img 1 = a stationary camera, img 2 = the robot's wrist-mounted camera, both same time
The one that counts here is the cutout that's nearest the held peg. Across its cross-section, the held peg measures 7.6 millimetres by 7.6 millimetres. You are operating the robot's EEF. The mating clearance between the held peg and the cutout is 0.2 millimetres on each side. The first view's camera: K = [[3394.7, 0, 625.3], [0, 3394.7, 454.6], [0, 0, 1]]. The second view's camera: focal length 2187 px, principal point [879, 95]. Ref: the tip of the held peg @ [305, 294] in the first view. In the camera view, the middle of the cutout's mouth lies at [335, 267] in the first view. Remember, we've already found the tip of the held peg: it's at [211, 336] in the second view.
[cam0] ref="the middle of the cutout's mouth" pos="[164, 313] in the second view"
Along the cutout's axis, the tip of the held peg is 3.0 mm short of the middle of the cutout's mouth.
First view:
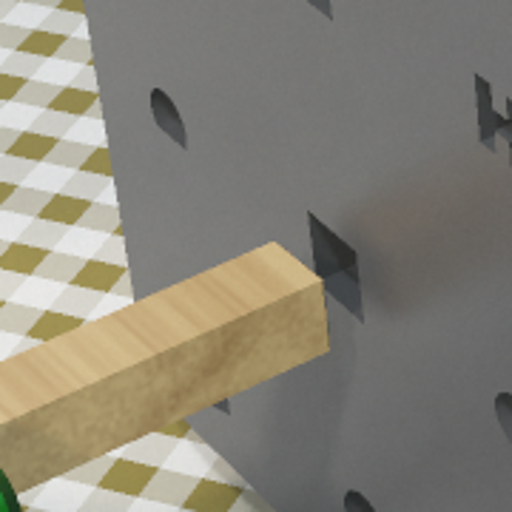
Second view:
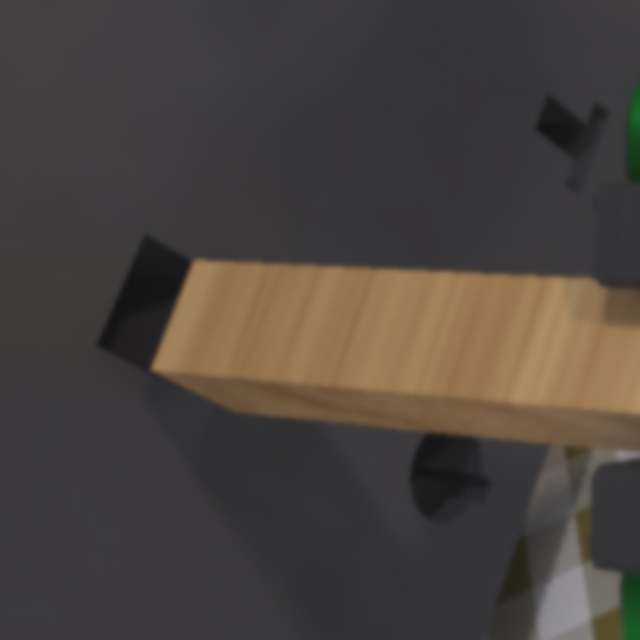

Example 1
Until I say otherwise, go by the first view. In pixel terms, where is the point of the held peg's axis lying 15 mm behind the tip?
[157, 361]
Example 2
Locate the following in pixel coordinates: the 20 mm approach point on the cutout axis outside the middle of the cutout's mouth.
[136, 357]
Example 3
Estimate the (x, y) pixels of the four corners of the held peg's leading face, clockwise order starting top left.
[277, 239], [324, 278], [332, 349], [285, 309]
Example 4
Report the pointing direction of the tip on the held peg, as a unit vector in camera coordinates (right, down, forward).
[0.80, -0.40, 0.46]
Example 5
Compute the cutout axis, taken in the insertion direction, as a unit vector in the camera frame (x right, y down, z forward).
[0.81, -0.41, 0.43]
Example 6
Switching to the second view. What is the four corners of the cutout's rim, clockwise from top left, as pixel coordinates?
[144, 233], [228, 282], [183, 391], [95, 345]
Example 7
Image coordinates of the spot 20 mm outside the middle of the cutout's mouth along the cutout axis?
[384, 336]
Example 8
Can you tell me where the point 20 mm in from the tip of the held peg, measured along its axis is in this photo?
[434, 353]
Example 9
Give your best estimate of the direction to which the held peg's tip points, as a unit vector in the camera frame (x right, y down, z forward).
[-0.84, 0.01, 0.54]
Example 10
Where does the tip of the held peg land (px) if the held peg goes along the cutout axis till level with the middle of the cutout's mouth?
[180, 333]
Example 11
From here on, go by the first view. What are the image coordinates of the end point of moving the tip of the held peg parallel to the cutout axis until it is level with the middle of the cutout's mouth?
[334, 281]
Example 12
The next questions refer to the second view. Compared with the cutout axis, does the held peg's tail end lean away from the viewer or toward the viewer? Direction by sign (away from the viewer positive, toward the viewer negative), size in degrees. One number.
-1
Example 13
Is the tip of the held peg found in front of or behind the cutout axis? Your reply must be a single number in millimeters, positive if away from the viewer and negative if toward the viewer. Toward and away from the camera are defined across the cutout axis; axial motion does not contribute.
1.6
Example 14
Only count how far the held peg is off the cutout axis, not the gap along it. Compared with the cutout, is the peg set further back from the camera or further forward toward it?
Further back
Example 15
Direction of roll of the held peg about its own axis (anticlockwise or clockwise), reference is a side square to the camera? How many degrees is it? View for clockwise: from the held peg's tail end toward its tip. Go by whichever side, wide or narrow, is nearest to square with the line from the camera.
18° clockwise
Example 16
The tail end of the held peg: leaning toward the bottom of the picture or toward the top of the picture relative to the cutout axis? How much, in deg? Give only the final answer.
1° up
